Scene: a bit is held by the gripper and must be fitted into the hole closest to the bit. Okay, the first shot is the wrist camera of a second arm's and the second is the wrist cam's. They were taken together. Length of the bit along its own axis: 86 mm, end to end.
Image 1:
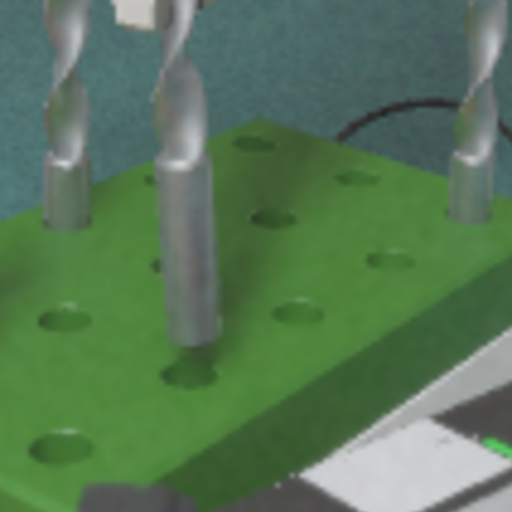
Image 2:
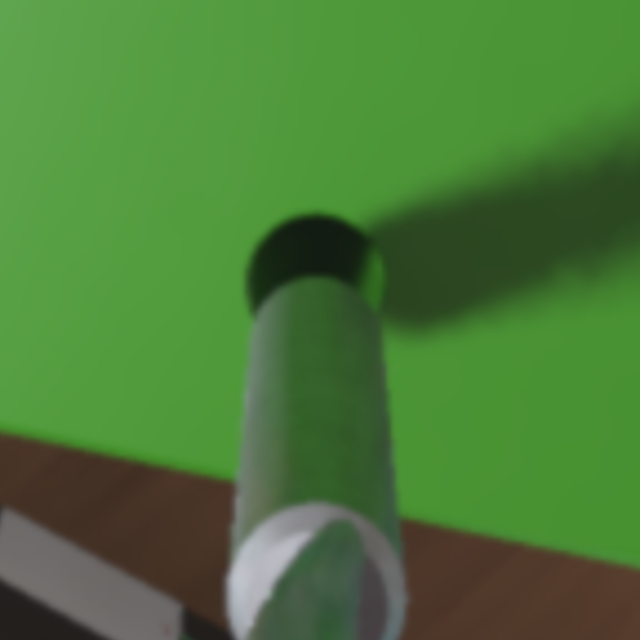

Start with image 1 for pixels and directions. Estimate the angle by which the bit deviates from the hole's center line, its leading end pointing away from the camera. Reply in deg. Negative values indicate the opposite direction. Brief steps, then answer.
If it were straight, the bit would be seen about 62° from end-on
It's seen about 64° from end-on
Its tail end leans 64 - 62 = 2° farther from the camera, so its leading end points closer to the camera
Answer: -2
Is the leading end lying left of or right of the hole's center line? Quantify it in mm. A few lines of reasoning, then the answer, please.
Leading end at (194, 338), hole at (190, 373)
Gap along the axis ≈ 8.1 mm
Pushed straight in, it lands at (194, 374)
Its miss has a component of 3.6 px right
Scale that way ≈ 5.01 px/mm
Offset = 3.6 / 5.01 = 0.7 mm
Answer: right, 0.7 mm
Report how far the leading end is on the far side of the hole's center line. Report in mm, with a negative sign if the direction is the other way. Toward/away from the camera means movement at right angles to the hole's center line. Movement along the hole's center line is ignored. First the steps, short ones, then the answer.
Image 1: leading end at (194, 338), hole at (190, 373)
Image 2: leading end at (316, 342), hole at (316, 283)
Let g be the gap along the axis, d the offset away from image 1's camera, and s the offset to the right in image 1
s ≈ 0.7 mm
In image 1 it looks 6.8 mm out along the axis: 0.87 g + 0.49 d = 6.8
In image 2 it looks 0.0 mm across the axis (right is positive): 0.88 d + 0.48 s = 0.0
Solving: g = 8.0 mm, d = -0.4 mm
Answer: -0.4
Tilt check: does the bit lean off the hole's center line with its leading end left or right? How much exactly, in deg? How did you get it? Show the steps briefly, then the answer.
Leading end at (194, 338)
50 mm back along its center line: (178, 97)
If it were straight, that would be at (201, 101)
The difference has a component of 22.6 px left
At about 5.33 px/mm, that's 22.6 / 5.33 = 4.2 mm
Its tail end leans asin(4.2 / 50) = 5° that way, so its leading end points right
Answer: right, 5°
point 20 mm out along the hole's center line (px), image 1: (192, 283)
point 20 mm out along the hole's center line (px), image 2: (316, 412)
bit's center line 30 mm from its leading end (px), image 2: (316, 532)
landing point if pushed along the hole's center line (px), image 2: (316, 293)
